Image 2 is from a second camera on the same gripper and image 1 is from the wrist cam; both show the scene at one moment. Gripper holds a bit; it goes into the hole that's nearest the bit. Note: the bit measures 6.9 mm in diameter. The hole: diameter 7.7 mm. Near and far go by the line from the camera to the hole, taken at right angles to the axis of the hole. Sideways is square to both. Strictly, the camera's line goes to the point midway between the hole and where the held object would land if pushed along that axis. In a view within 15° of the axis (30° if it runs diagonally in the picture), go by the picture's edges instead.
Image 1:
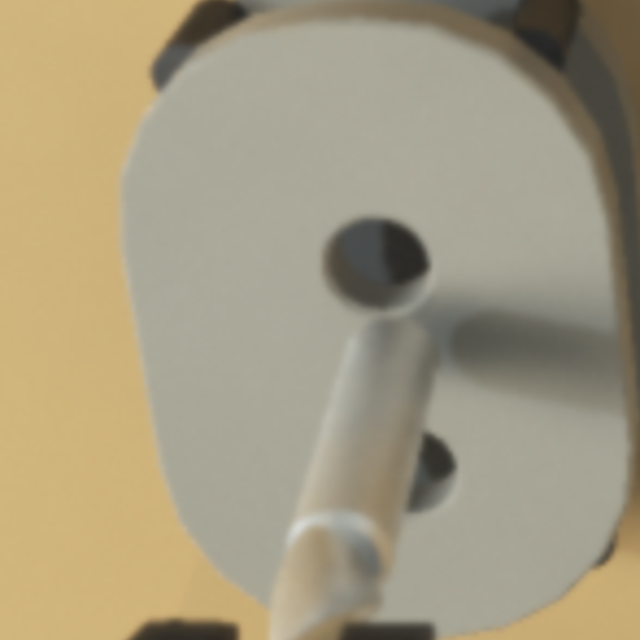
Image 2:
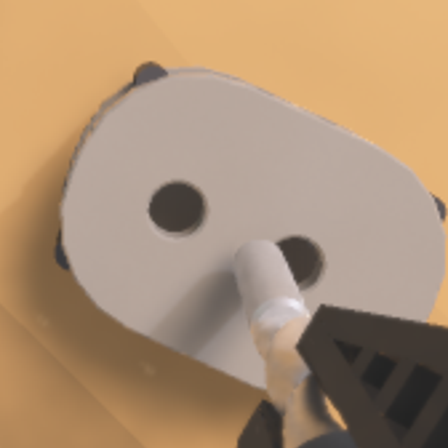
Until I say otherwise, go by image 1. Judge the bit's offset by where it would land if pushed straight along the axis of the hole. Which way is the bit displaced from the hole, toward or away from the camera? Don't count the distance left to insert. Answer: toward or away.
away

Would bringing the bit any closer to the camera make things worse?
No

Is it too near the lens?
No

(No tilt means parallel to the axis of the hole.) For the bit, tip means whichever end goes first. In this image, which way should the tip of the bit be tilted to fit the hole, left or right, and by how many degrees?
Right, 3 degrees

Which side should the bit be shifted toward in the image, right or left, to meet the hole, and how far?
Left, 4 mm
